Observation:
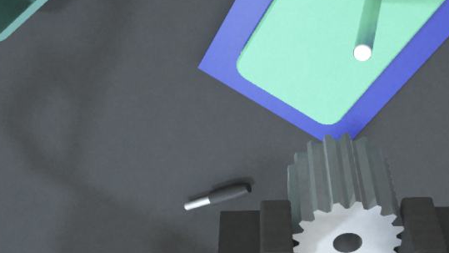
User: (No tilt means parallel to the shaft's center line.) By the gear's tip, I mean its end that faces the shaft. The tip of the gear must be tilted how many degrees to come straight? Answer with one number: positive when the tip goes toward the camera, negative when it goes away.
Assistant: +3°
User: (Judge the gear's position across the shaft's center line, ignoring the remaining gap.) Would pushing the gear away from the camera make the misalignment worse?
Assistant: No
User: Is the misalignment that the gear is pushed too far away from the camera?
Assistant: No
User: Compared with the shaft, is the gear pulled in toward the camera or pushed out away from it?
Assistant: Pulled in
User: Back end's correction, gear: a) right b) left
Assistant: b
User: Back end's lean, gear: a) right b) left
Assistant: a
